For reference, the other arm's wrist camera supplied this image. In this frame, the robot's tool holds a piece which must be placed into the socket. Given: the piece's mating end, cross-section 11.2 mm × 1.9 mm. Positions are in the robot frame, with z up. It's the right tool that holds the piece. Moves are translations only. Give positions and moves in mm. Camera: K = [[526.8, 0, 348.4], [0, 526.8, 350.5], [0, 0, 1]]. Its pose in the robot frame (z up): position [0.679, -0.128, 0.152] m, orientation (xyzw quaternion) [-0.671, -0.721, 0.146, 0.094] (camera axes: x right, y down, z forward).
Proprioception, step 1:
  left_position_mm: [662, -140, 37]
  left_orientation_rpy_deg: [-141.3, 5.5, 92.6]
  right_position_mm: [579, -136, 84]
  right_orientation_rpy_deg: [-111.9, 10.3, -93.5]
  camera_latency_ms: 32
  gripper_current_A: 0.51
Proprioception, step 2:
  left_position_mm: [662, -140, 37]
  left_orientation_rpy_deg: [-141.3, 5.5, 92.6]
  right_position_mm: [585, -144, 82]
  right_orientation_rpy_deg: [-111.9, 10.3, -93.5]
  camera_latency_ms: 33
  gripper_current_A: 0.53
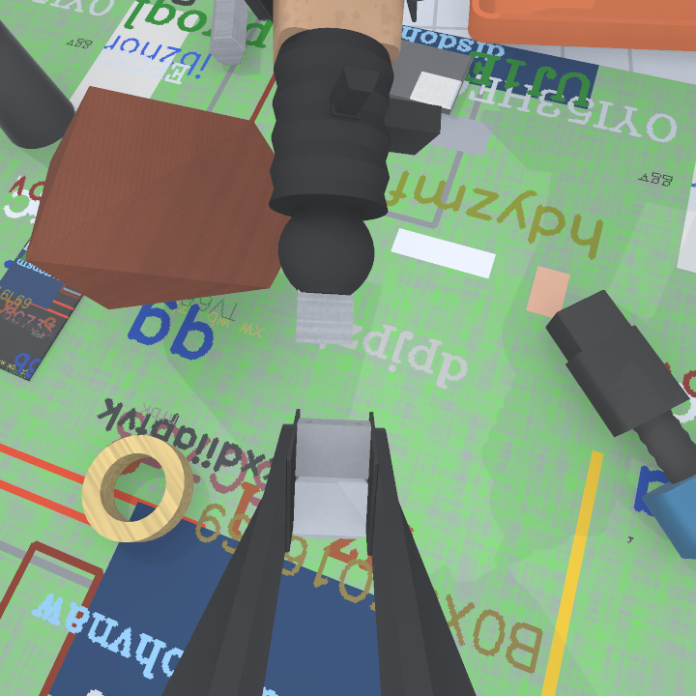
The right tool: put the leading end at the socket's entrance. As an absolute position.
[599, -141, 74]
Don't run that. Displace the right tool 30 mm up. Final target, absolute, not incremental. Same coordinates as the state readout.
[585, -144, 112]
